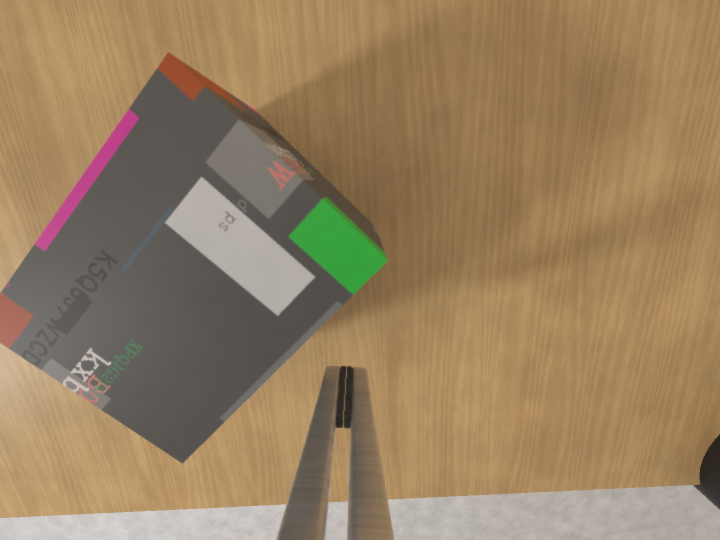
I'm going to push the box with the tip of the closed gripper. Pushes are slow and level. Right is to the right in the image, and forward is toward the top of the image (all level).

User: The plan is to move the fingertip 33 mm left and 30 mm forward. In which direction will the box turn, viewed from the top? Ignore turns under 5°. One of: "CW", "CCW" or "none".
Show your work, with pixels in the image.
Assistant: The push goes from (346, 371) to (262, 304).
In the image, it goes mostly left.
The center of mass is at (223, 265). Projected to the push's height, it's at (217, 268).
The push's line passes through the center of mass.
Pushing left, through the center of mass, slides it with almost no turn.
Answer: none

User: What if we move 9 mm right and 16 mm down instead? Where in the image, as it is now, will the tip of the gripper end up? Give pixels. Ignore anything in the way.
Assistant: (366, 352)

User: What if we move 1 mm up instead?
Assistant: (346, 371)
